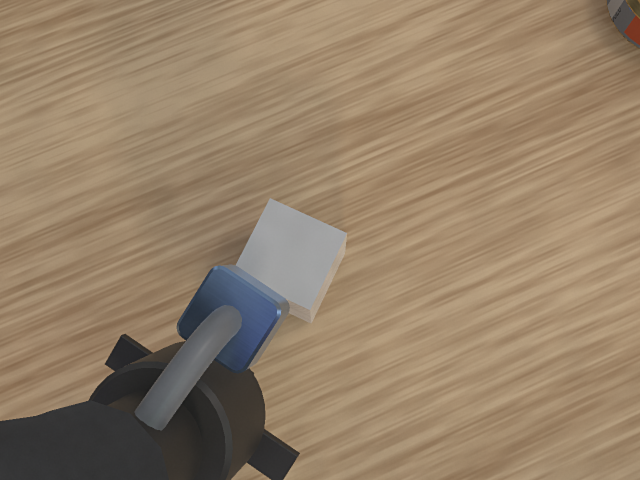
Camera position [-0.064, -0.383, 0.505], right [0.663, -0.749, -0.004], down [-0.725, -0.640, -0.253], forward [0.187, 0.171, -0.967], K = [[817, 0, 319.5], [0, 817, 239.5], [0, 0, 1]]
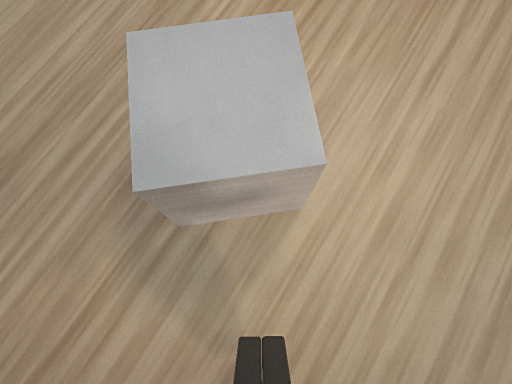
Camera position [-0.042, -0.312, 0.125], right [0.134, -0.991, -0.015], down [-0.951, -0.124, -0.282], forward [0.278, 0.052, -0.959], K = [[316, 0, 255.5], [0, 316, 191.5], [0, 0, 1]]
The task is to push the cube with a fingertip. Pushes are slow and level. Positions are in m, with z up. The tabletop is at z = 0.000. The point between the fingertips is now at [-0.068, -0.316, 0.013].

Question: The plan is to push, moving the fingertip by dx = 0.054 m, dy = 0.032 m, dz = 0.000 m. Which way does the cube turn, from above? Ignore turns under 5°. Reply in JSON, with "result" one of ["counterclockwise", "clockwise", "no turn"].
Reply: {"result": "clockwise"}
